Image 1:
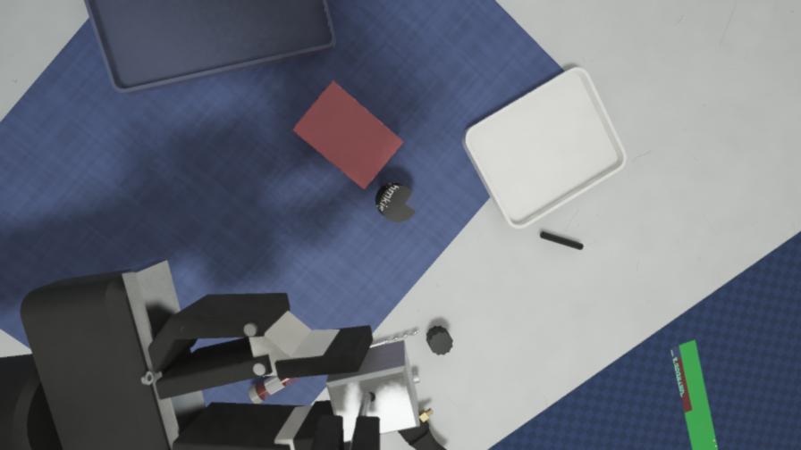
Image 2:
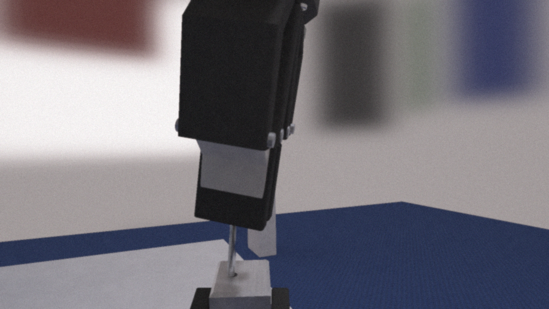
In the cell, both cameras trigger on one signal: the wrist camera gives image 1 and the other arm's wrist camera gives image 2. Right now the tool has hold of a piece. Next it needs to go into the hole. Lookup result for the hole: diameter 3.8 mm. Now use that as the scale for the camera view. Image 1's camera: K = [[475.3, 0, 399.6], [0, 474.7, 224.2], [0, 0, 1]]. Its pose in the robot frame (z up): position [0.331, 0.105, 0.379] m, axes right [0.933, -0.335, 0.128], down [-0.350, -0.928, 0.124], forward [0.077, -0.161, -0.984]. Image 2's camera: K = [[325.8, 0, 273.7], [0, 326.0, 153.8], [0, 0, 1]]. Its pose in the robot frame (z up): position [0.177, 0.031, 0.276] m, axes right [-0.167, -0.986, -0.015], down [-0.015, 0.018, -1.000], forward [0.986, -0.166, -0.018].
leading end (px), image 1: (366, 395)
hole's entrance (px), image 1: (370, 397)
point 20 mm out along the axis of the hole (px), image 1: (367, 430)
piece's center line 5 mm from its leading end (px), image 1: (364, 405)
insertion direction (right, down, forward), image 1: [-0.01, -0.15, 0.99]
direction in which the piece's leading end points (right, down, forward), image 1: [0.08, -0.27, 0.96]
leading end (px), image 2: (230, 275)
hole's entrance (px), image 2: (233, 274)
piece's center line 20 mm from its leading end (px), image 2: (233, 231)
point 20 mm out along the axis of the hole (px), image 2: (232, 228)
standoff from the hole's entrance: 0.4 mm
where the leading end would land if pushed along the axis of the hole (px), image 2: (230, 276)
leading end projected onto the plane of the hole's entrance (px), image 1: (366, 395)
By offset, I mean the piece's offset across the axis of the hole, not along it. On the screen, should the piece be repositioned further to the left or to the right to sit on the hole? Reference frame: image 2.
It should be repositioned further to the right.
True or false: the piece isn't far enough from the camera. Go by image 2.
True
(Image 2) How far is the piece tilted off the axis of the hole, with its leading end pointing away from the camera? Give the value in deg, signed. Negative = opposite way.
6.9
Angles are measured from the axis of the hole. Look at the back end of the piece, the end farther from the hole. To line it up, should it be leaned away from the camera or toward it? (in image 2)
Away
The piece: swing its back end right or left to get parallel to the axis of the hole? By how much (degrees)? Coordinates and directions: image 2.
left, 5.1°
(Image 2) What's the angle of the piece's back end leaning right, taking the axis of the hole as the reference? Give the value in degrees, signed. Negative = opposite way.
5.1
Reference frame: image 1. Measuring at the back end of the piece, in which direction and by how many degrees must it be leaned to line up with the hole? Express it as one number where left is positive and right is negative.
-4.2°
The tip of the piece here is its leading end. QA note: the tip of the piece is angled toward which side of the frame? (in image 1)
Right
